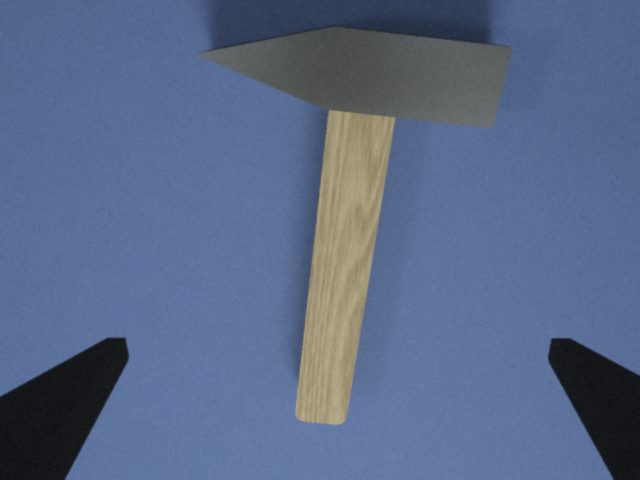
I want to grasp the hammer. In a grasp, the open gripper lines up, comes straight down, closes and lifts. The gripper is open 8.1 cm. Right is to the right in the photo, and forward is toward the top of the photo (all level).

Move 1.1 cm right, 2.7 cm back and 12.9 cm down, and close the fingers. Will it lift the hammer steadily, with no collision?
No

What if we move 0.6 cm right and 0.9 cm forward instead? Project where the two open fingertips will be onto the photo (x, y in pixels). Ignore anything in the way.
(152, 306) and (591, 306)

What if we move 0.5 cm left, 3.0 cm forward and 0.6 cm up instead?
(55, 209) and (564, 206)

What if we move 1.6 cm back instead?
(139, 413) and (535, 415)

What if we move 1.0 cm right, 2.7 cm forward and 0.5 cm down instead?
(167, 205) and (621, 202)
